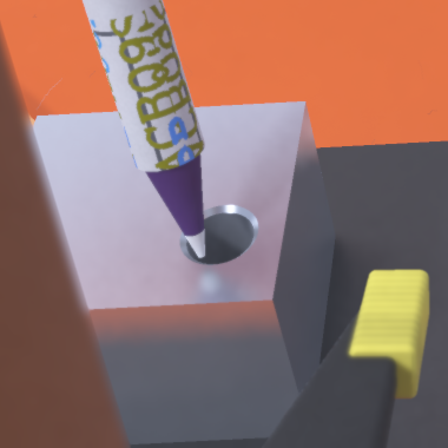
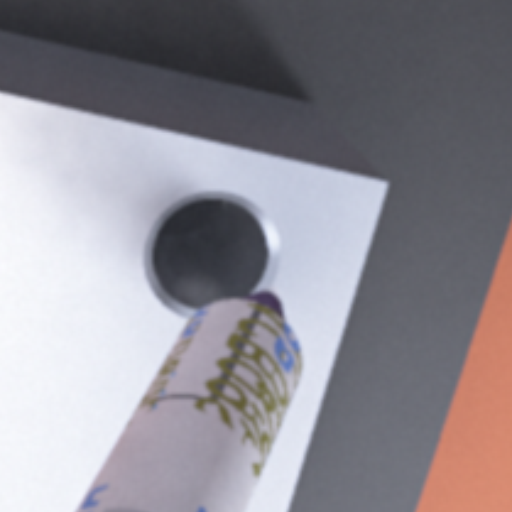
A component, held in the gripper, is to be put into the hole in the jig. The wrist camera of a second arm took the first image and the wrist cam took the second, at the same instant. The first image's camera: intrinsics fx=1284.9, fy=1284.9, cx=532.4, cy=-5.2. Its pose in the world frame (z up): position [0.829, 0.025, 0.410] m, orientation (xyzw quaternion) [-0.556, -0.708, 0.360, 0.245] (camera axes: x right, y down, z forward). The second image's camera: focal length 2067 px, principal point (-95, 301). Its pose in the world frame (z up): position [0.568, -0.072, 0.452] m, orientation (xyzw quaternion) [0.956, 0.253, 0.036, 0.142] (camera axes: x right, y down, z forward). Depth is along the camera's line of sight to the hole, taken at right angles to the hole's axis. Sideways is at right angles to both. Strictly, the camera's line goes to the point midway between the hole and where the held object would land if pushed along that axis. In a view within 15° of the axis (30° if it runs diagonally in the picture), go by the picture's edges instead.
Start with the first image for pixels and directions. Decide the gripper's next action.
Swing the component's rear end 18 deg to the near side, pivoting on its leading end. Move the component 5.5 mm right and 7.7 mm to the far side. Then slide it straight in.
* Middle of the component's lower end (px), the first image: (201, 255)
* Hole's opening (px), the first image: (219, 234)
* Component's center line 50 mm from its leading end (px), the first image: (145, 72)
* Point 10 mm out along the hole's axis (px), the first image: (211, 207)
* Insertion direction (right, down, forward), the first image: [0.05, 0.78, 0.62]
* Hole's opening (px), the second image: (211, 257)
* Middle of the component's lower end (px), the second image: (272, 291)
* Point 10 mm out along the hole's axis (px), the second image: (221, 276)
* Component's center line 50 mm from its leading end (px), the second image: (208, 419)
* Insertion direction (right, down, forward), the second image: [0.00, -0.29, 0.96]
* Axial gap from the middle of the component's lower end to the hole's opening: 2.9 mm
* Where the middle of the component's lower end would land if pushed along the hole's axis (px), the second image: (269, 285)
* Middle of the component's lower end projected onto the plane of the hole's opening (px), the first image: (204, 263)

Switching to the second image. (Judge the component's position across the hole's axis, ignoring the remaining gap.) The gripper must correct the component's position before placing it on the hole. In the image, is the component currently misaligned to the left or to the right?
To the right

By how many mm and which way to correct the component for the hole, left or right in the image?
5.3 mm left
